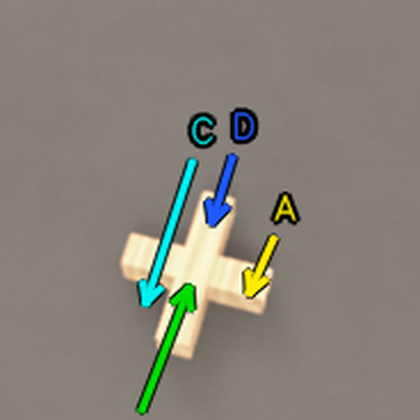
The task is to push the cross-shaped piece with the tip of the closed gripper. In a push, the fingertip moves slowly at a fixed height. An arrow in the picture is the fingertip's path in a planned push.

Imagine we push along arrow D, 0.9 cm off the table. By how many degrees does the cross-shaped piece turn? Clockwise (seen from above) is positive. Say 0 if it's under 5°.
0
